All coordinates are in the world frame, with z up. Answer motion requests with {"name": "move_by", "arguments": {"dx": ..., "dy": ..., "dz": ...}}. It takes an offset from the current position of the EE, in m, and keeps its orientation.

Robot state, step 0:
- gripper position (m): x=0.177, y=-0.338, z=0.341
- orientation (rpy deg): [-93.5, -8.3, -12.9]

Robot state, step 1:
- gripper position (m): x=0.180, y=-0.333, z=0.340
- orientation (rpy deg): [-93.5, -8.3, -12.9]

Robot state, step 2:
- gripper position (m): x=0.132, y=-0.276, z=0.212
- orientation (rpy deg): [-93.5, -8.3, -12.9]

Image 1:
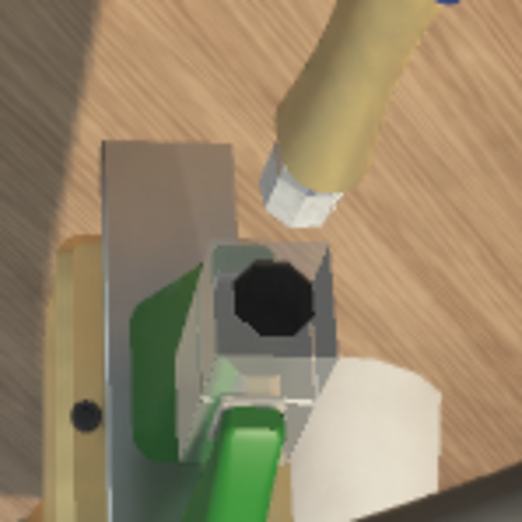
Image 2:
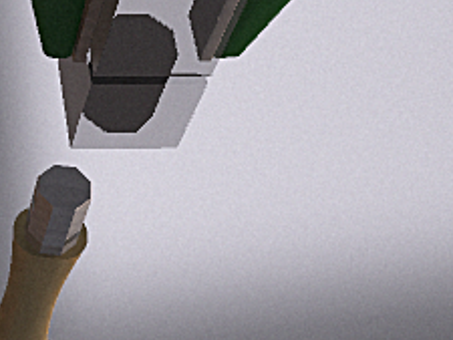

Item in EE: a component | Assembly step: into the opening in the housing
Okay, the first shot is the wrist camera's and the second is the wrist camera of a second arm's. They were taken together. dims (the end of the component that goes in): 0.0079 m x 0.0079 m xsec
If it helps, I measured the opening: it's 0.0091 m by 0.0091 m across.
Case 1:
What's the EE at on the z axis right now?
0.212

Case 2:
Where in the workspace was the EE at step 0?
x=0.177, y=-0.338, z=0.341

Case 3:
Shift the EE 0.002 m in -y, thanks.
{"name": "move_by", "arguments": {"dx": 0.000, "dy": -0.002, "dz": 0.000}}
